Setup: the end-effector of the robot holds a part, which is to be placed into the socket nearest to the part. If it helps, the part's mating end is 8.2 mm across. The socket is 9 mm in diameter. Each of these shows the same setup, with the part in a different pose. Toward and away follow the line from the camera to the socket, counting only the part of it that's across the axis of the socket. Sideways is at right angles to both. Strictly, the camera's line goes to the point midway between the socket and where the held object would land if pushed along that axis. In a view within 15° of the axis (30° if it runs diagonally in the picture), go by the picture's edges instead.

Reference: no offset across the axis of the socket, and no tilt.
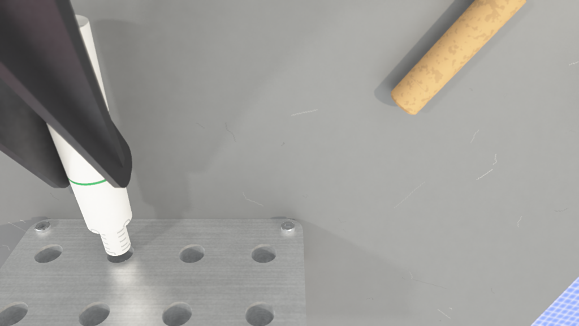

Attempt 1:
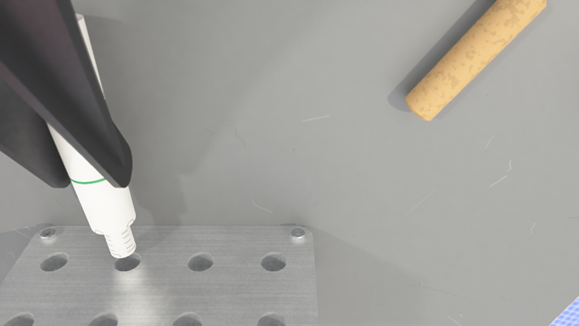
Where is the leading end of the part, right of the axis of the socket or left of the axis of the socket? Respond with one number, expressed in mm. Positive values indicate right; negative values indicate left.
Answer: -0.1
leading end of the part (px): x=123, y=249
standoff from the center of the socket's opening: 3.2 mm

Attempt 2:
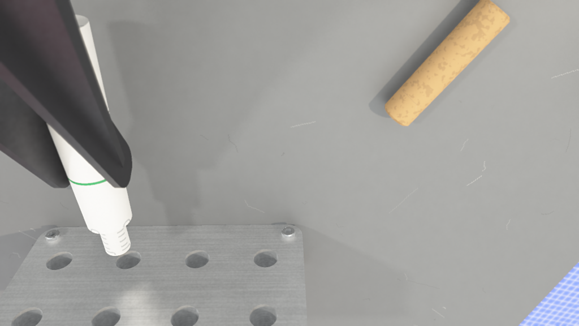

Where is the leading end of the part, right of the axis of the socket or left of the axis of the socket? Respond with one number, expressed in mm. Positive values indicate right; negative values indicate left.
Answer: -1.9
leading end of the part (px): x=118, y=247
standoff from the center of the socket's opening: 10.0 mm

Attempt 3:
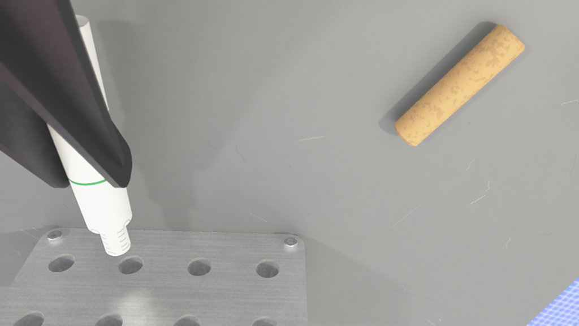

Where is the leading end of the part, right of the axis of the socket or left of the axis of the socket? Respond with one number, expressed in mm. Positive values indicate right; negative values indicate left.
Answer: -2.5
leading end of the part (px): x=118, y=247
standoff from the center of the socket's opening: 11.7 mm

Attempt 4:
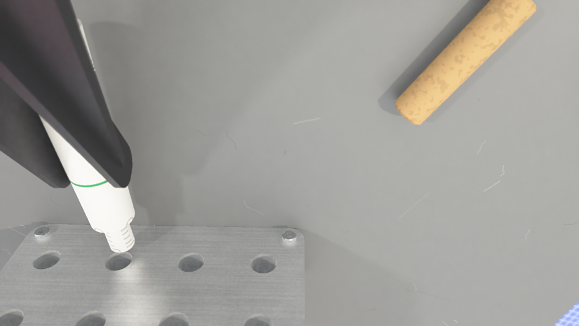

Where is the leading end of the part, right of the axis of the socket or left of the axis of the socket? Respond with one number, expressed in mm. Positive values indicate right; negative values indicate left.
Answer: 2.8
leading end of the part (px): x=122, y=243
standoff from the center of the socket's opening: 3.6 mm

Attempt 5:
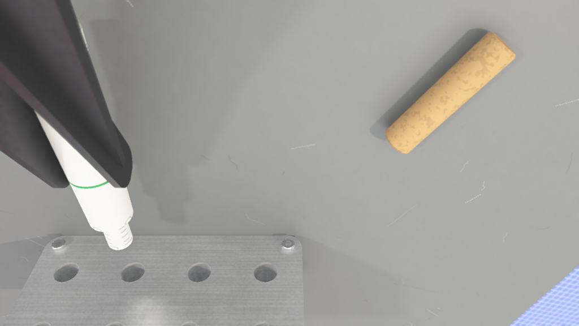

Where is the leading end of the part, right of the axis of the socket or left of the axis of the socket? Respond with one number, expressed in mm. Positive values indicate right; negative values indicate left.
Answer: -0.1
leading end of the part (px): x=120, y=240
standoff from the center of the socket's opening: 17.7 mm

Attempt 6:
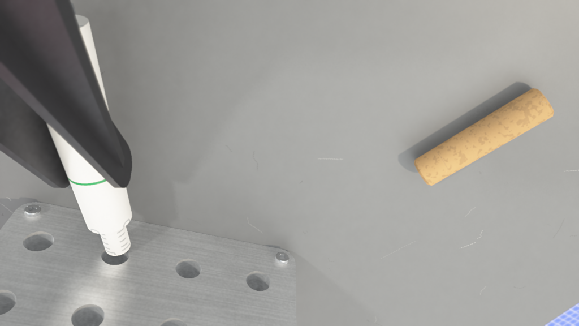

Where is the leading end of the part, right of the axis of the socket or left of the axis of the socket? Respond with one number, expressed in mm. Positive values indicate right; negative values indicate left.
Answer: 0.8
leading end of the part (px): x=118, y=247
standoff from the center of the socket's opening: 1.2 mm

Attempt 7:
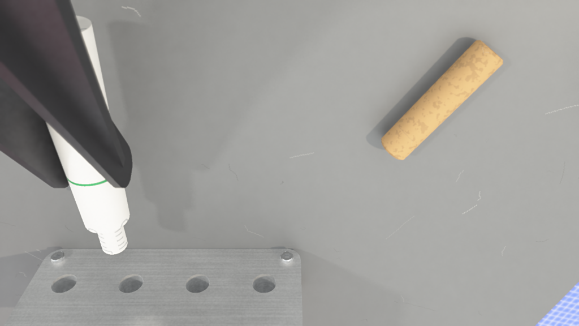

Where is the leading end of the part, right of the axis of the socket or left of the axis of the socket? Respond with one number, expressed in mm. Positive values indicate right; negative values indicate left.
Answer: -1.3
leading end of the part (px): x=115, y=245
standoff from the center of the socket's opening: 20.6 mm
